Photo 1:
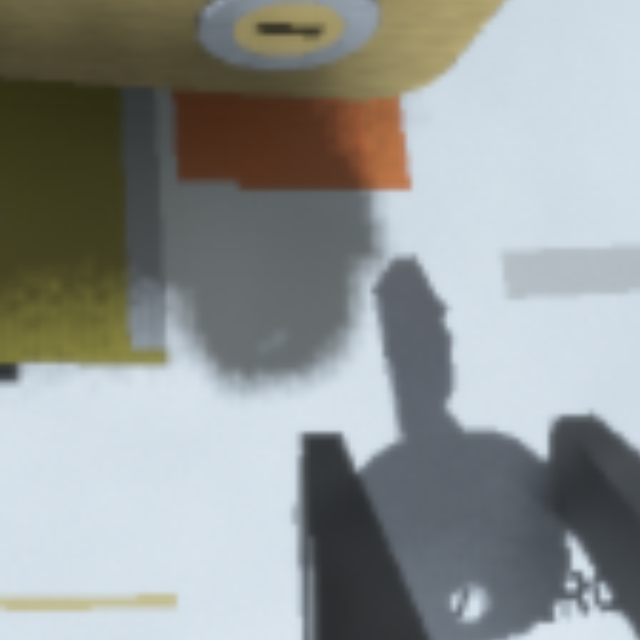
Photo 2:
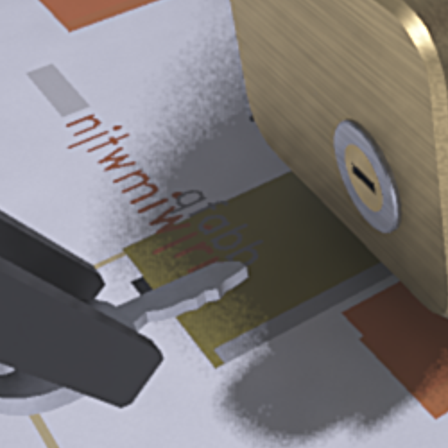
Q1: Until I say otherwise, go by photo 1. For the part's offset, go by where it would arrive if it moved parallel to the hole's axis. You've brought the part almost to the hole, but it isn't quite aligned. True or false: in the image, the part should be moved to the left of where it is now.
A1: True
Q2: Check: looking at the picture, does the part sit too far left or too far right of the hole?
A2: Too far right
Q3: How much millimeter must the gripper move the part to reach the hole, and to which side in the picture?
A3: 11.4 mm to the left
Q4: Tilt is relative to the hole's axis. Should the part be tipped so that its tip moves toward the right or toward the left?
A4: Its tip should move toward the right.
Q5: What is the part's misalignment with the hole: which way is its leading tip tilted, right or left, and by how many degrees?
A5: Left, 5.5 degrees
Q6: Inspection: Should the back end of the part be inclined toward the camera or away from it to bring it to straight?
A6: The back end should be inclined 3.3° away from the camera.
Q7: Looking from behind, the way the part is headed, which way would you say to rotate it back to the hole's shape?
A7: Clockwise.
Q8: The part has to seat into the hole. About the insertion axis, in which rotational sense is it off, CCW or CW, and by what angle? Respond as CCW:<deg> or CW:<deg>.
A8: CCW:9.3
